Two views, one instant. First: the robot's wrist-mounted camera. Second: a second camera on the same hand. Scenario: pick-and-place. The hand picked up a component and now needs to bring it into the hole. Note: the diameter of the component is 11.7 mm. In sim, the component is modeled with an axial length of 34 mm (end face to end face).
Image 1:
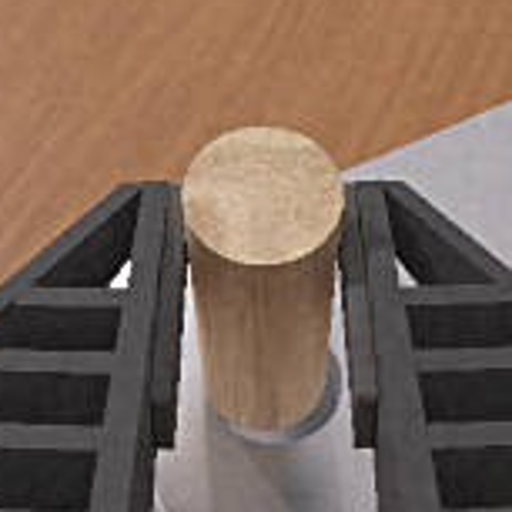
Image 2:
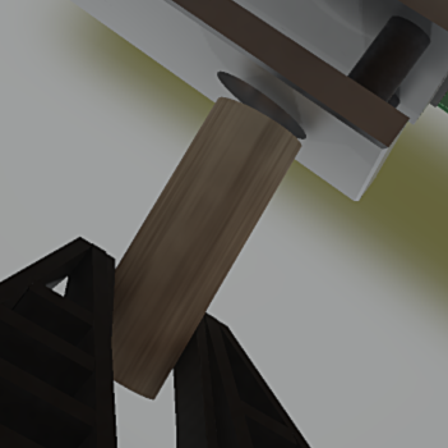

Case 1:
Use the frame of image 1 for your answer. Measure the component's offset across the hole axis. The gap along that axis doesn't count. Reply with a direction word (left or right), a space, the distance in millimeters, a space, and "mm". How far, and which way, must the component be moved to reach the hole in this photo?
right 1.0 mm
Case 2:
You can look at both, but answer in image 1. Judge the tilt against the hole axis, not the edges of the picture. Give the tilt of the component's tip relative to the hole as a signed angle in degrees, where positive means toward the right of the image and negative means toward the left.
+5°
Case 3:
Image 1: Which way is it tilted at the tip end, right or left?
right
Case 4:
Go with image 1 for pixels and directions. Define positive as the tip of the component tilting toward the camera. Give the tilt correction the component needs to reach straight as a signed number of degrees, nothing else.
4
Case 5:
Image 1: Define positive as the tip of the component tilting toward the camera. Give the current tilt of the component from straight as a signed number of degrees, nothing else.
-4
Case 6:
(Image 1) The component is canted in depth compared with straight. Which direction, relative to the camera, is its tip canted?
Away from the camera
